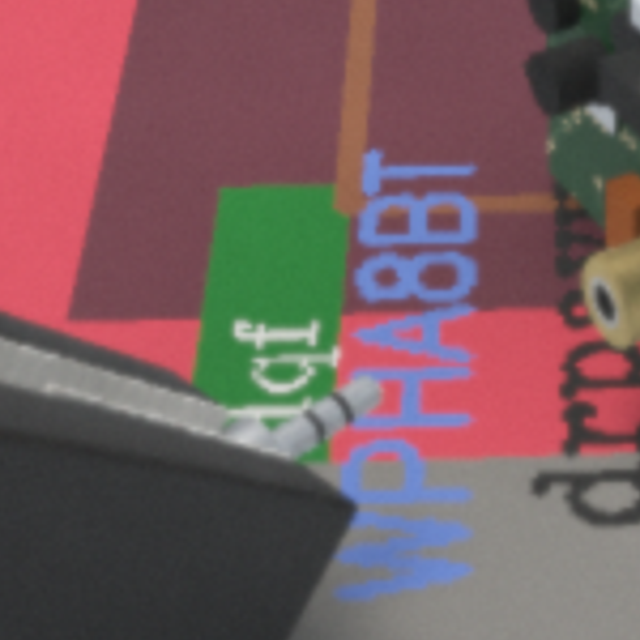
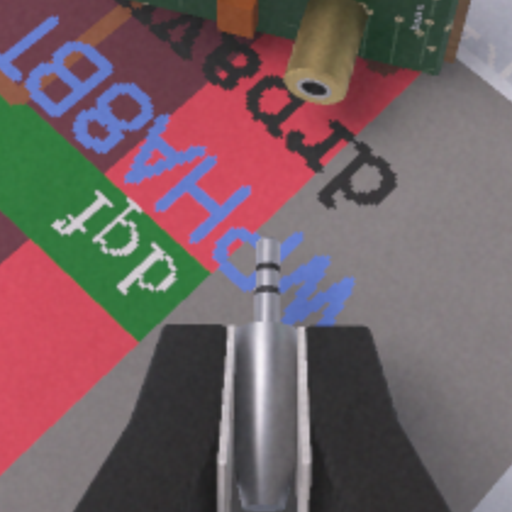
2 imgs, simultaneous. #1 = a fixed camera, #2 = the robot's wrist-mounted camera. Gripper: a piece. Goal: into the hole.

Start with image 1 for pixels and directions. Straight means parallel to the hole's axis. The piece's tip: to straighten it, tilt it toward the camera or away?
Toward, by 10°.

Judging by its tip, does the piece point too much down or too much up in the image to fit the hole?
up

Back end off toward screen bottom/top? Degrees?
Toward screen bottom, 11°
